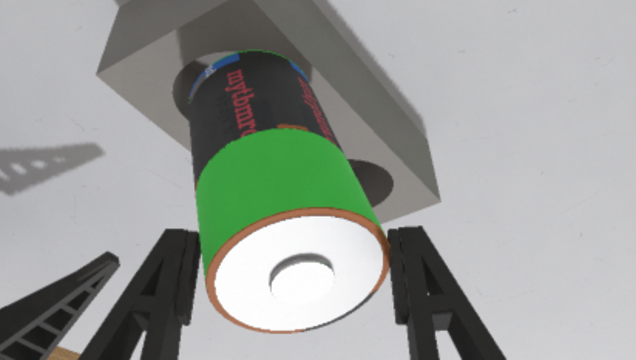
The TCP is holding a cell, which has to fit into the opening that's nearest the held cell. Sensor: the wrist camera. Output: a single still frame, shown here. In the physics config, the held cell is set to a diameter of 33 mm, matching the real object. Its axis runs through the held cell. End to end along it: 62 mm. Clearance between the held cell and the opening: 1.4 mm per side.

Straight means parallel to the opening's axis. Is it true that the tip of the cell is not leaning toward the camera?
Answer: Yes
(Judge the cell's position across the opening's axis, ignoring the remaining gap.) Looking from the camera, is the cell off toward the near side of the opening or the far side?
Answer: Near side
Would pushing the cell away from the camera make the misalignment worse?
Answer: No
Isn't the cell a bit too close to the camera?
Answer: Yes
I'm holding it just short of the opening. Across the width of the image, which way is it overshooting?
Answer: To the right.
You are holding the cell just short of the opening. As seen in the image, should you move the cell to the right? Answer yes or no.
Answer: No
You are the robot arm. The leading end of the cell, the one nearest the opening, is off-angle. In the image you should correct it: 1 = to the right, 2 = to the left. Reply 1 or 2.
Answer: 1
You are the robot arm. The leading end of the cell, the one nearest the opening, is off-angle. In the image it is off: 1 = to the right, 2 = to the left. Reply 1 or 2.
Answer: 2
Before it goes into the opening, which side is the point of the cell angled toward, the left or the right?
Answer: It's angled toward the left.
